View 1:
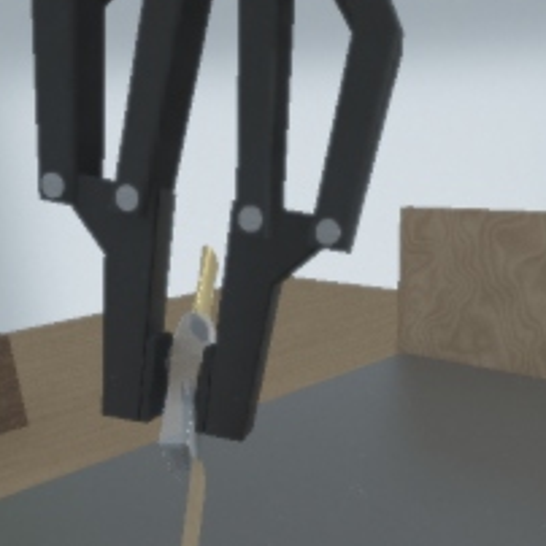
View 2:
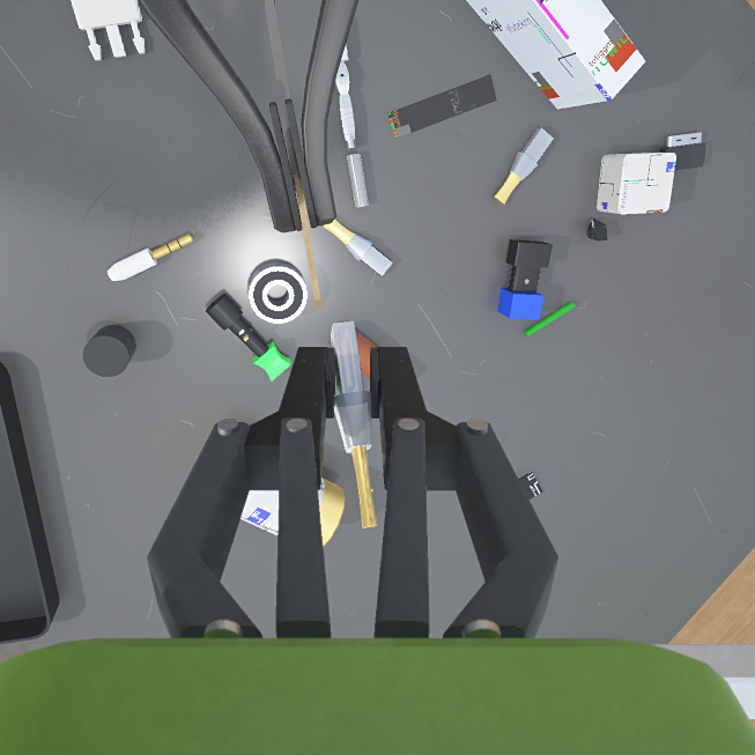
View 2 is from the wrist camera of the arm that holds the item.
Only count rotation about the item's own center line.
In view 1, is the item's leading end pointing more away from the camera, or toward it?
toward
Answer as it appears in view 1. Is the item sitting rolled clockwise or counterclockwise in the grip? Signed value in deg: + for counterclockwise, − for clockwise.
+5.0
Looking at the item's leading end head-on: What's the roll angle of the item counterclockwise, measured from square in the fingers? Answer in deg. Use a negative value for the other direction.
+5.0
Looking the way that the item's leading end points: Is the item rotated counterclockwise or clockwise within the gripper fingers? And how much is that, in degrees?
clockwise, 5.0 deg
